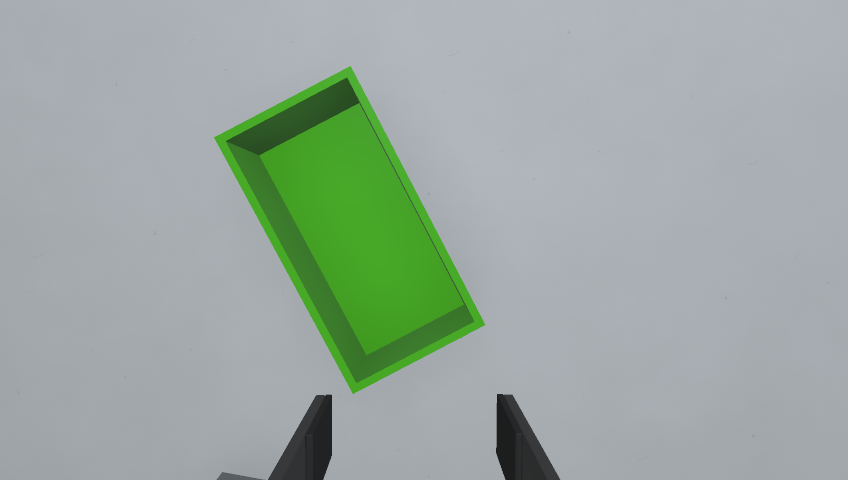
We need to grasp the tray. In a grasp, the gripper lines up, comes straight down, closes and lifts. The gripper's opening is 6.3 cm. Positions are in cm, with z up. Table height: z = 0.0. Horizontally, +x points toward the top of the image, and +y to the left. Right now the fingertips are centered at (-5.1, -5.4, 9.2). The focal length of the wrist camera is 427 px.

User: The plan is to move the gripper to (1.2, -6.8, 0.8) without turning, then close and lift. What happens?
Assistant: It's held firmly, and lifts cleanly.

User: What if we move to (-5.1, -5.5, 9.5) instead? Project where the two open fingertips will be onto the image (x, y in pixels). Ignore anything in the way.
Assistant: (333, 429) and (500, 428)

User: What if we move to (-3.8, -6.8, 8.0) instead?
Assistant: (372, 379) and (524, 378)
